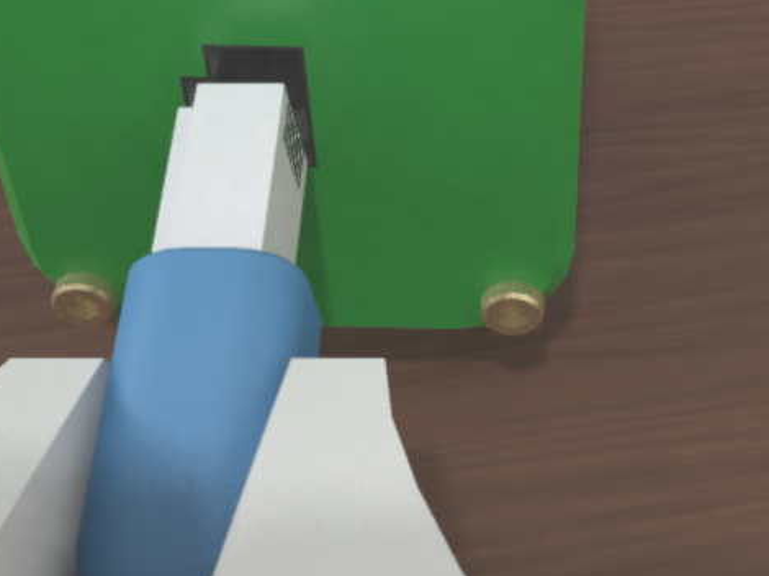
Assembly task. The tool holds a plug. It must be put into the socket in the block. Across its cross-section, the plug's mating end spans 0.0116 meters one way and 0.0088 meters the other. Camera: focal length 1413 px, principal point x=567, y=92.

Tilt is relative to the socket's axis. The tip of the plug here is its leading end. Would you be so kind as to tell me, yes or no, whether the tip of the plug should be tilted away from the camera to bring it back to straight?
Yes
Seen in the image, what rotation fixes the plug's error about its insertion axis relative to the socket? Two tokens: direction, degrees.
clockwise 2
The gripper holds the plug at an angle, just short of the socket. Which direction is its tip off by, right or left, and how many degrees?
Left, 5 degrees
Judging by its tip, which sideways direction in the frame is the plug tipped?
Left
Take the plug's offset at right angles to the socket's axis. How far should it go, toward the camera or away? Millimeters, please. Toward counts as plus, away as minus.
-0.8 mm
